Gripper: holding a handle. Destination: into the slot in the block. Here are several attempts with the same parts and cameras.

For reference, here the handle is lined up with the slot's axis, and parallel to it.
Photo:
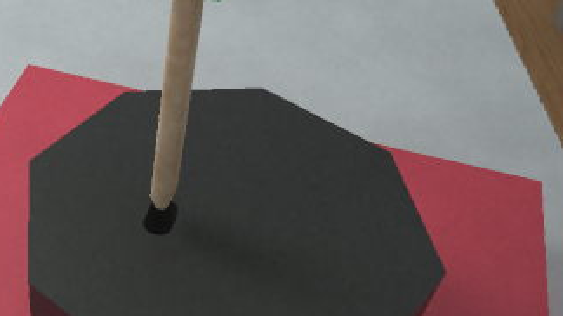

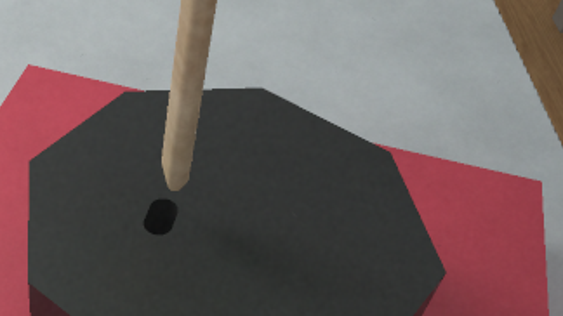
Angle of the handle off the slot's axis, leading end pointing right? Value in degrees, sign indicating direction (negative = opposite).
0
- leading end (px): (173, 182)
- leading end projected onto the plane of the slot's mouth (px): (168, 215)

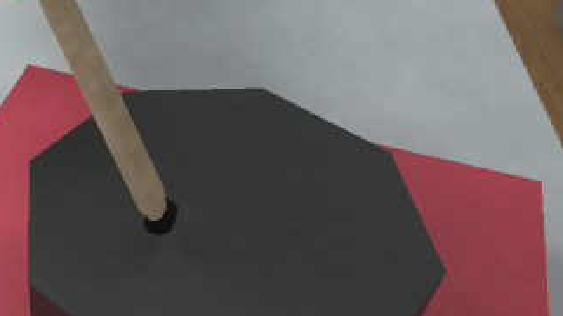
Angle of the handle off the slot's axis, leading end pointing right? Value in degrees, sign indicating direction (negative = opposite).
29
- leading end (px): (158, 213)
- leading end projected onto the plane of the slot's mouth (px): (156, 232)
